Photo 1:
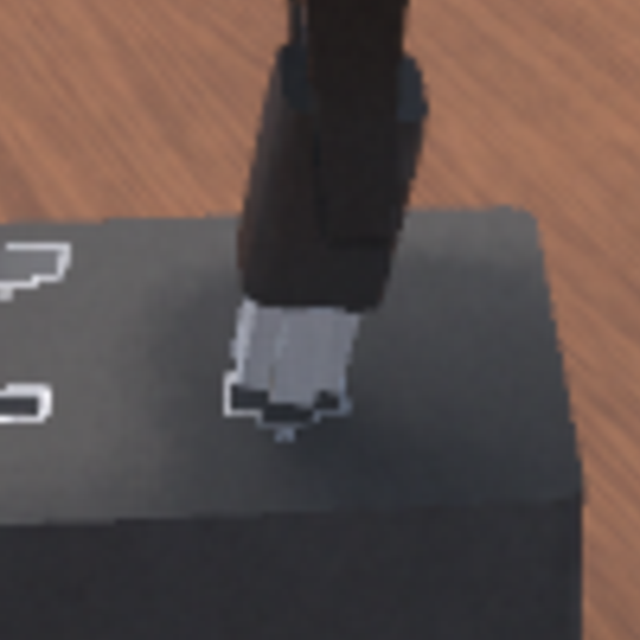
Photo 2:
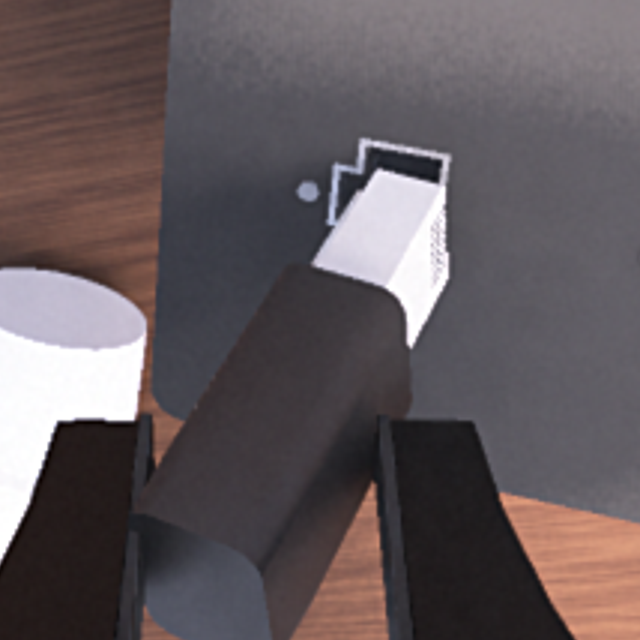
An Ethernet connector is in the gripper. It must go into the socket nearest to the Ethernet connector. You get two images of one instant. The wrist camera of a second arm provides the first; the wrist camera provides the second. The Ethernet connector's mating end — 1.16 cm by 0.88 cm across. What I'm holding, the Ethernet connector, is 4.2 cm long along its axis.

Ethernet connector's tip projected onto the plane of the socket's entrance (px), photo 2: [416, 211]
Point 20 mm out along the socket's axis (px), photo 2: [364, 336]
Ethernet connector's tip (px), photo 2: [413, 222]
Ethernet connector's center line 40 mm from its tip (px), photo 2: [215, 569]
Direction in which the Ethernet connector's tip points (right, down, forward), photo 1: [-0.24, 0.66, 0.71]

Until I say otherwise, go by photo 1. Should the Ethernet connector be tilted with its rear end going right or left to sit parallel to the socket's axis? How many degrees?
Left, 11°
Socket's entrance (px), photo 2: [397, 206]
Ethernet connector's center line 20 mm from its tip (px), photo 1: [316, 241]
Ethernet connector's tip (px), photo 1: [286, 370]
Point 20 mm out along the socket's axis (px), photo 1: [277, 238]
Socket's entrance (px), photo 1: [286, 393]

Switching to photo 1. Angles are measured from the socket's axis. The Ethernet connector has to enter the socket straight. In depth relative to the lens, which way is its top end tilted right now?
Toward the lens

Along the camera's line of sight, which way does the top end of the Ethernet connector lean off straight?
Toward the camera

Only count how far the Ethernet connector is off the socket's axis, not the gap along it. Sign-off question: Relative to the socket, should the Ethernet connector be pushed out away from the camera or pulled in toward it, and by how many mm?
In toward the camera, 2 mm

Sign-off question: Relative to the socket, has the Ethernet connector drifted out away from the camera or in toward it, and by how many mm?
Out away from the camera, 2 mm

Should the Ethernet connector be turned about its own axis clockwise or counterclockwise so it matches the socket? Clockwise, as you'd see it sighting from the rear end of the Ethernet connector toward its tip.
Clockwise

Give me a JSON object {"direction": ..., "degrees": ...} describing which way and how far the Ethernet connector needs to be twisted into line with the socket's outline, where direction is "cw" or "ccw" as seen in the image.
{"direction": "cw", "degrees": 6}
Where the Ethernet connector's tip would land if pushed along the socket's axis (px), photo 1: [287, 385]
